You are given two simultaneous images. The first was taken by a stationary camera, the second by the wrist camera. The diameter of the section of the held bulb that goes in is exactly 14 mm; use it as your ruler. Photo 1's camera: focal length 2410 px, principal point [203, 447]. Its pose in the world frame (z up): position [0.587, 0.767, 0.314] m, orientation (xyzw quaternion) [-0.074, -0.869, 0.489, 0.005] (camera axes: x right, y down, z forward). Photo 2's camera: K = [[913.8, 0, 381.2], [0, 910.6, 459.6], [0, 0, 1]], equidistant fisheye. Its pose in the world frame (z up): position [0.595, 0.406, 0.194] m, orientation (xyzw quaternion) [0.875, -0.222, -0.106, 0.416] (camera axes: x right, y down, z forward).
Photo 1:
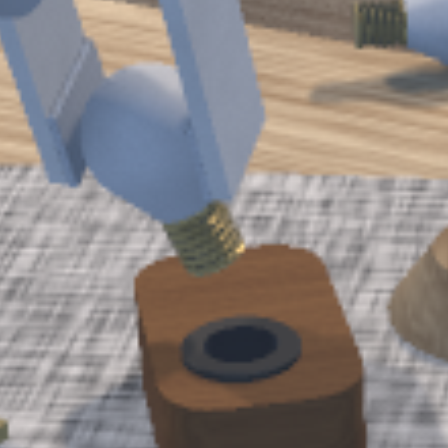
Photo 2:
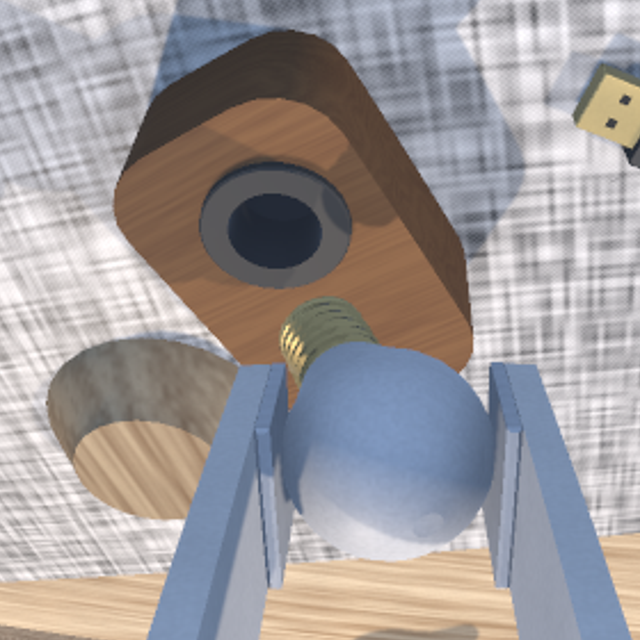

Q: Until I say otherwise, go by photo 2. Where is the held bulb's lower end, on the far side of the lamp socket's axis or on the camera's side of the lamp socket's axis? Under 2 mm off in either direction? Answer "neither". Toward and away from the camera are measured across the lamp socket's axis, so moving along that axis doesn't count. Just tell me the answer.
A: Far side

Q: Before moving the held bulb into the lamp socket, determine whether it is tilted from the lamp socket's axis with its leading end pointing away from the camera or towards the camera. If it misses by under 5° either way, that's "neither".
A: Away

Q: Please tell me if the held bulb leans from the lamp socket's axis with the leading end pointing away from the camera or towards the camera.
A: Away

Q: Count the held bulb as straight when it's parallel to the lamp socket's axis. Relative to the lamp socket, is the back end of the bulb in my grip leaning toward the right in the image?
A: Yes

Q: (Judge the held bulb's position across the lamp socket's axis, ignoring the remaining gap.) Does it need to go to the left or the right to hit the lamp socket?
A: left

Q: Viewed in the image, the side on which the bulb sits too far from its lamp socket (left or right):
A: Right
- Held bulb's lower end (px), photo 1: [216, 257]
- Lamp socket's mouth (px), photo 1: [240, 344]
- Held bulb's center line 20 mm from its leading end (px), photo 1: [174, 178]
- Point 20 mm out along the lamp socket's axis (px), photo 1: [235, 257]
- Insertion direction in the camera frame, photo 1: [0.06, 0.85, 0.52]
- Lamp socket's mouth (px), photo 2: [274, 232]
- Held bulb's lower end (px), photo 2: [320, 332]
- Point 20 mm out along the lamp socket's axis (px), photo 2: [262, 313]
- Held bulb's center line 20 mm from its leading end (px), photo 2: [361, 406]
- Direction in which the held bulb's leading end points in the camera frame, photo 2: [-0.34, -0.63, 0.70]
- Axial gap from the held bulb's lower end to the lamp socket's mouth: 15 mm
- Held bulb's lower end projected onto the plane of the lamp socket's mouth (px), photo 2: [324, 273]
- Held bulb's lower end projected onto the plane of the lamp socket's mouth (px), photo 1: [220, 319]
